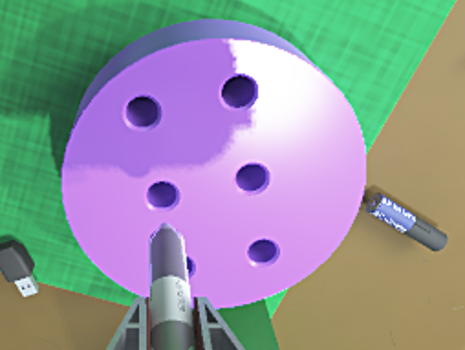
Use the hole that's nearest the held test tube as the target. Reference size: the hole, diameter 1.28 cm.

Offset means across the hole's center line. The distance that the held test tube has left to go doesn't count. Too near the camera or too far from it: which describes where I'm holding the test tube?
Too near the camera.
